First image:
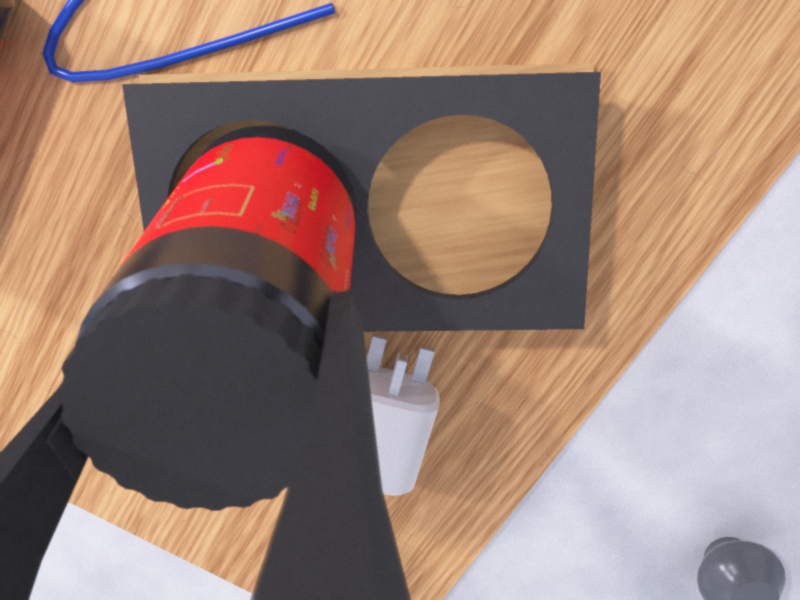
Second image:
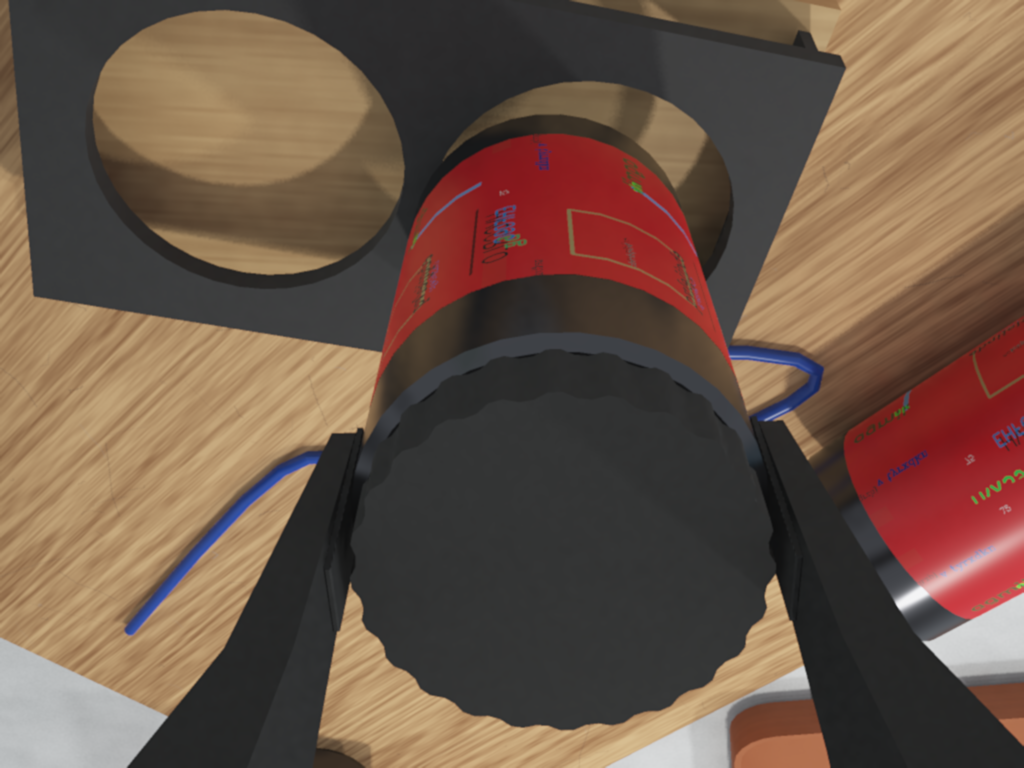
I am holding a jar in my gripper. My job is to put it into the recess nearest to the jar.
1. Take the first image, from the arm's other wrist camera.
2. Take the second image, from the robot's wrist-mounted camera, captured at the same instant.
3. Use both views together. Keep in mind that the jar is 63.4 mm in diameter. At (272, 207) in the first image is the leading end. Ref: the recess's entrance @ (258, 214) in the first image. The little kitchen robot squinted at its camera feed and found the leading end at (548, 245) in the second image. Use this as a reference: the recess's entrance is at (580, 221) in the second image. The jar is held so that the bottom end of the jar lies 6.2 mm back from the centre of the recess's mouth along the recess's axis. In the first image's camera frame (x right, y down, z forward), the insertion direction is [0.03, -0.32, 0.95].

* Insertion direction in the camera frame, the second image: [0.01, -0.66, 0.75]
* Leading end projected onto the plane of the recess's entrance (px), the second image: (547, 230)
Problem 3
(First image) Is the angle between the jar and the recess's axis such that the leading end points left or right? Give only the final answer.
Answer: Left
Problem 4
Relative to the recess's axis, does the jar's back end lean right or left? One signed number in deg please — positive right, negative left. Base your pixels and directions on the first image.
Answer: 3
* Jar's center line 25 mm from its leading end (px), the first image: (261, 235)
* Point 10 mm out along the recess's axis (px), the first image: (252, 220)
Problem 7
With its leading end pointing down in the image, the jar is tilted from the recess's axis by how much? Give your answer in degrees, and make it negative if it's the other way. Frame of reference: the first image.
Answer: -11
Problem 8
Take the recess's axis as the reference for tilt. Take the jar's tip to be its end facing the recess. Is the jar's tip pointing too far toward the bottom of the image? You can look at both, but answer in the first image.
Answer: No
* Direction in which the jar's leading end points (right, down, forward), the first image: [-0.02, -0.51, 0.86]
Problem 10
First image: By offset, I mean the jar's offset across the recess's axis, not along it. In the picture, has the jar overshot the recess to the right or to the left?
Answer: It has overshot to the right.
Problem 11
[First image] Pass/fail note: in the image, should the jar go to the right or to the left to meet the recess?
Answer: To the left
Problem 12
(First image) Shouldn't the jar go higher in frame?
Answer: No
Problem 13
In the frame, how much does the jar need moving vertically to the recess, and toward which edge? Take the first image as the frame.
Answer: 4.3 mm, toward the bottom edge
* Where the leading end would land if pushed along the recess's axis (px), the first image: (275, 203)
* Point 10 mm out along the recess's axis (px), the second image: (582, 246)
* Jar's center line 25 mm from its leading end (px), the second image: (550, 291)
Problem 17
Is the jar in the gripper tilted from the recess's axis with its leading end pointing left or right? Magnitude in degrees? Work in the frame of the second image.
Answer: 1° left
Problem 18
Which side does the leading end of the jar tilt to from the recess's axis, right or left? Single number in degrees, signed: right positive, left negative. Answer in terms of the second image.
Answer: -1
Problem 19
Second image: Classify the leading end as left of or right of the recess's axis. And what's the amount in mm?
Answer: 7.8 mm left
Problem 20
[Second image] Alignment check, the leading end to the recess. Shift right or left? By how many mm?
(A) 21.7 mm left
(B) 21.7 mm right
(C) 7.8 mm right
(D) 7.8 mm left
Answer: C
